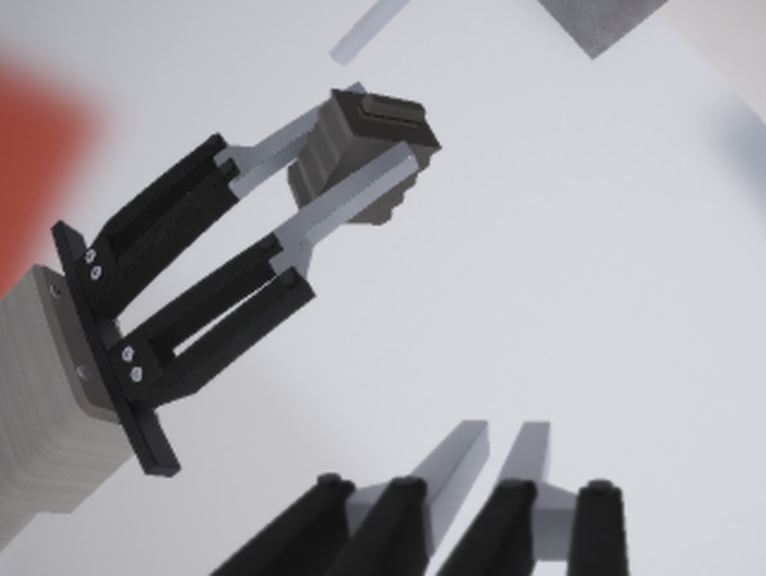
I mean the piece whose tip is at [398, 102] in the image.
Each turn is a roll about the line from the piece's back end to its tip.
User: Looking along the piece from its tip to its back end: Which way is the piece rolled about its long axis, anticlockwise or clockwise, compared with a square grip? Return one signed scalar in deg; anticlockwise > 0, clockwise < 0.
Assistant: -9

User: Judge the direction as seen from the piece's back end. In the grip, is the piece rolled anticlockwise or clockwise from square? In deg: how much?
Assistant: 9 deg anticlockwise

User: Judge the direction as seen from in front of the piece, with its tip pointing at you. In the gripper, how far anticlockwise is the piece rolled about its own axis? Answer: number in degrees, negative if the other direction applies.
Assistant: -9
